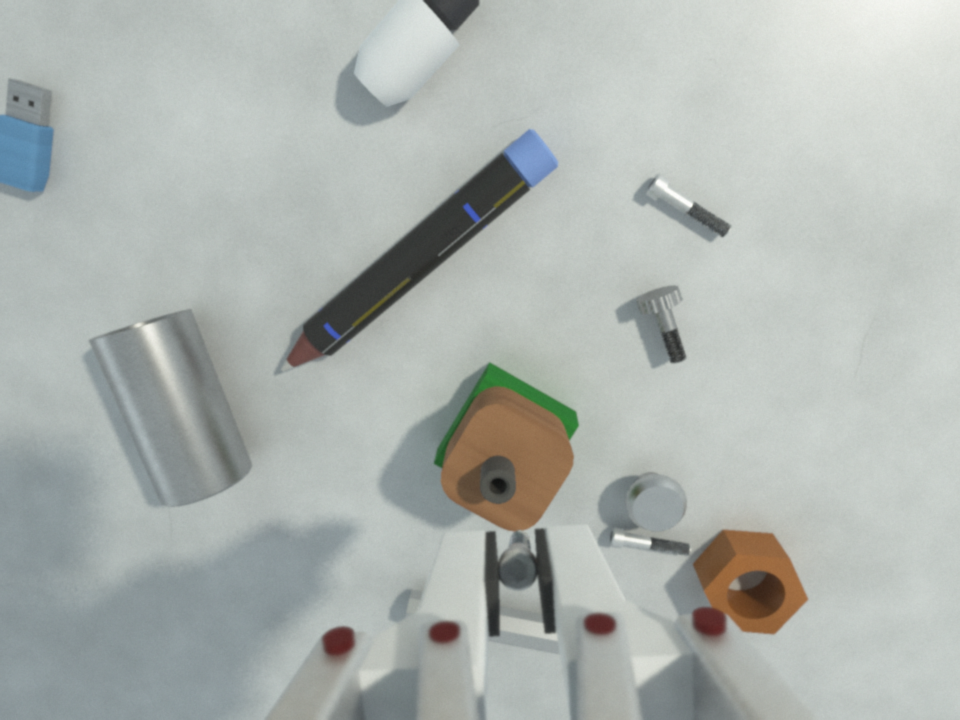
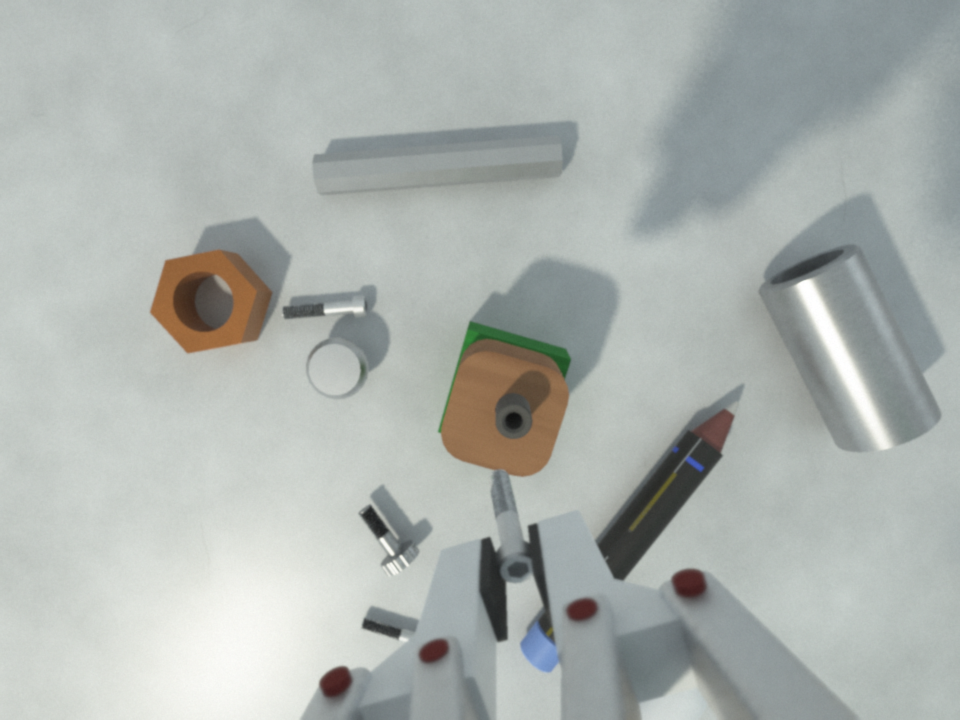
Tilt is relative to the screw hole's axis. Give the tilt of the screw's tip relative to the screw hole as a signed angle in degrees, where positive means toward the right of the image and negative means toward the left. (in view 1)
+3°

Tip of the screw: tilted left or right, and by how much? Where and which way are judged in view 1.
Right by 3°

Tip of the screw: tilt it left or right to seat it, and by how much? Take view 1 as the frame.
Left by 3°

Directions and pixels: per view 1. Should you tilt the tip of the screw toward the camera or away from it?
toward

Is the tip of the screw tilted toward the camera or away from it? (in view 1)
away

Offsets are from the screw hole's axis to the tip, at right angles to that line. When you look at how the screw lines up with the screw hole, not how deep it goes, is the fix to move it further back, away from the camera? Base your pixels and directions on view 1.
Yes

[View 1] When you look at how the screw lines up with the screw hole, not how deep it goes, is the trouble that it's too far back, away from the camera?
No

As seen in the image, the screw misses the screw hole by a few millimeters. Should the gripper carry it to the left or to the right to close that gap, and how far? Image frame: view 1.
To the left, 5 mm
